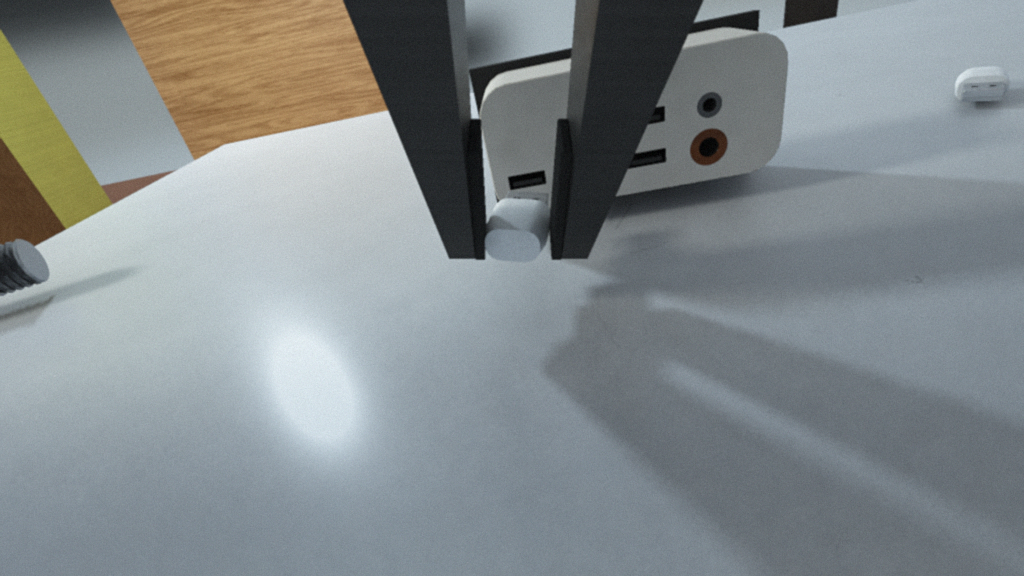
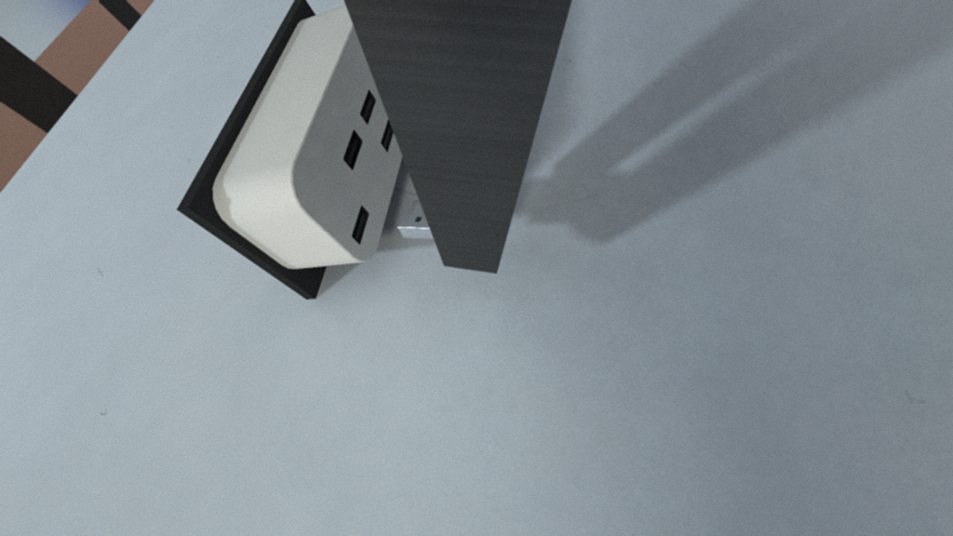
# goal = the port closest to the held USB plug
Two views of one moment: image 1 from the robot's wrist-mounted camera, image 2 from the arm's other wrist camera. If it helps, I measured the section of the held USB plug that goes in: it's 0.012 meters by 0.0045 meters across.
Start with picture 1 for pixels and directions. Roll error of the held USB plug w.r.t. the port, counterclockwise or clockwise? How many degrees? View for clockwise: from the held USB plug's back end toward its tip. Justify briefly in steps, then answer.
Across its tip, its midline runs from (508,197) to (548,200)
Matched to the port, that would run from (508,201) to (548,196)
So it's rolled about 11° clockwise
Final answer: clockwise, 11 degrees
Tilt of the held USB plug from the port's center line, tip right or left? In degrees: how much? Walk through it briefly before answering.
Tip at (528,198)
30 mm back along its center line: (512,245)
If it were straight, that would be at (531,242)
The difference has a component of 19.8 px left
At about 4.08 px/mm, that's 19.8 / 4.08 = 4.9 mm
Its back end leans asin(4.9 / 30) = 9° that way, so its tip points right
Final answer: right, 9 degrees
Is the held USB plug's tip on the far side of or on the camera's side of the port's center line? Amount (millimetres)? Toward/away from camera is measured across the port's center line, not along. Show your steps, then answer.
Picture 1: tip at (528,198), port at (527,180)
Picture 2: tip at (408,218), port at (360,224)
Let g be the gap along the axis, d the offset away from picture 1's camera, and s the offset to the right in picture 1
s ≈ -0.1 mm
In picture 1 it looks 5.4 mm out along the axis: 0.32 g + 0.95 d = 5.4
In picture 2 it looks 14.0 mm out along the axis: 0.82 g + 0.4 d + 0.41 s = 14.0
Solving: g = 17.2 mm, d = -0.1 mm
Final answer: camera's side, 0.1 mm
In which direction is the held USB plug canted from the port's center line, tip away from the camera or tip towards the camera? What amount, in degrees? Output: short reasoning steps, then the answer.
Tip at (528,198)
30 mm back along its center line: (512,245)
If it were straight, that would be at (531,242)
The difference has a component of 2.3 px away from the camera
At about 3.69 px/mm, that's 2.3 / 3.69 = 0.6 mm
Its back end leans asin(0.6 / 30) = 1° that way, so its tip points towards the camera
Final answer: towards, 1 degree
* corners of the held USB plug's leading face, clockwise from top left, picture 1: (508,190), (548,192), (548,207), (508,204)
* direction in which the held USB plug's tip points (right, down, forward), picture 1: [0.16, -0.54, 0.83]
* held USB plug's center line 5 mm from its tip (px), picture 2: (423,218)
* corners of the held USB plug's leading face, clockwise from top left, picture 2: (414,199), (419,210), (403,238), (396,227)
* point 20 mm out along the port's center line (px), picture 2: (417,217)
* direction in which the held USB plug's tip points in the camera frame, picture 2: [-0.90, -0.07, 0.44]
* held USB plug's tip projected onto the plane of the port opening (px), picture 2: (360,224)
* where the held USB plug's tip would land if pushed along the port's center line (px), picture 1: (526,180)
